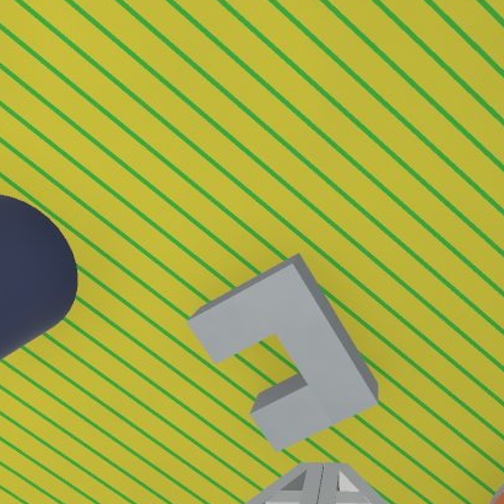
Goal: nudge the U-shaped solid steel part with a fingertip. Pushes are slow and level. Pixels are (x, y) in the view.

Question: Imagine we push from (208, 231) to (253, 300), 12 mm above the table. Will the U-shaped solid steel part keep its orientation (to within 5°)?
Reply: Yes
